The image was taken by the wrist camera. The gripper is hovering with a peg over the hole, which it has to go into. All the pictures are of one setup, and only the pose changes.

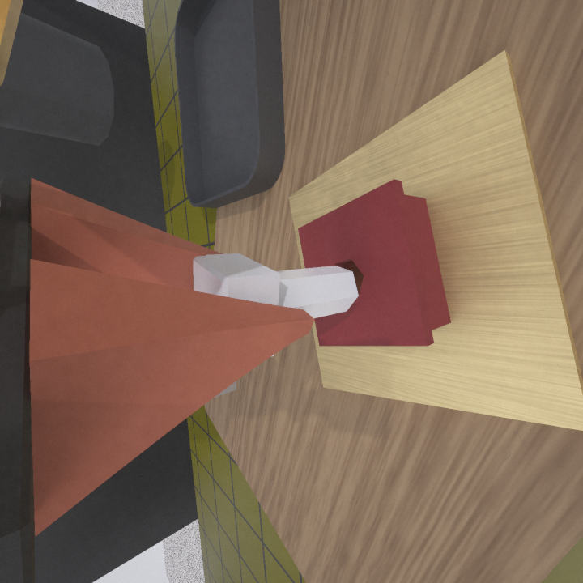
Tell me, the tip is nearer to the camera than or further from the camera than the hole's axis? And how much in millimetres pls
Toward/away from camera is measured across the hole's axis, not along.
nearer, 5.4 mm

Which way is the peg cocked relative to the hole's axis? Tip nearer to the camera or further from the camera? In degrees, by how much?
nearer, 4°

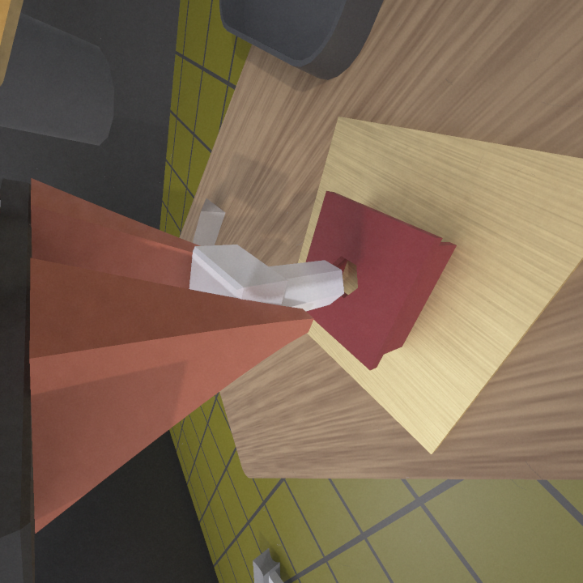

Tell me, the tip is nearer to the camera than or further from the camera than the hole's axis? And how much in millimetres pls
nearer, 2.2 mm

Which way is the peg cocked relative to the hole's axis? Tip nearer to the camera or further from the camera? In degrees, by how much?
further, 5°
